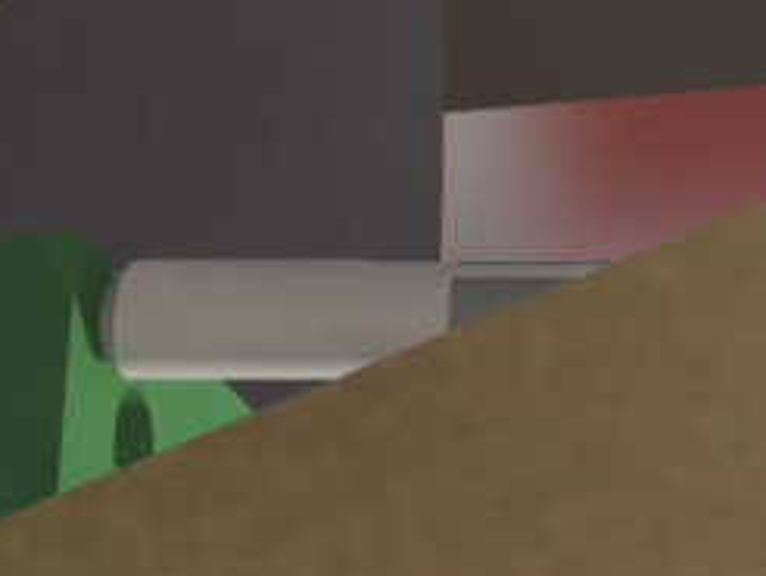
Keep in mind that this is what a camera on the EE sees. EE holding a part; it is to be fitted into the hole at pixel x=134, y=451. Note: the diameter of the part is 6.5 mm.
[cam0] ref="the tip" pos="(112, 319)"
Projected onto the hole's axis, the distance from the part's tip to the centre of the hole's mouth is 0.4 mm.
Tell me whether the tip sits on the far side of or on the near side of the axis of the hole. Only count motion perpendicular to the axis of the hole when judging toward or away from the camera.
Near side

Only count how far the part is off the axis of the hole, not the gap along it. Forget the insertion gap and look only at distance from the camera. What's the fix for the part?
Move it away from the camera.

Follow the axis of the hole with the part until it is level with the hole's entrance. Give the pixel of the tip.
(106, 320)

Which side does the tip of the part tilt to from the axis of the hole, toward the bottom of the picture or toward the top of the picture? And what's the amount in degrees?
5° up

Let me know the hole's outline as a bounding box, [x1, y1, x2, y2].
[113, 386, 154, 518]

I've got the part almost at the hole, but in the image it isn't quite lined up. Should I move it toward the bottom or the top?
bottom

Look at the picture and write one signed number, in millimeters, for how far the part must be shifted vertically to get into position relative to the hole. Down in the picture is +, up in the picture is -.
+7.4 mm

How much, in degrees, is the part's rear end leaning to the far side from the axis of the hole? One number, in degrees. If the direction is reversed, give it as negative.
0

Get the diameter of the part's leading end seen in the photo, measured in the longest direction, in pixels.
79

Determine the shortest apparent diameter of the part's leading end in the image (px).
25

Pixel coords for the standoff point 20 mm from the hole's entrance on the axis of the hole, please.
(490, 416)

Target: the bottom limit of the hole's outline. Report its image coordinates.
(136, 518)

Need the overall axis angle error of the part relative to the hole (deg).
5
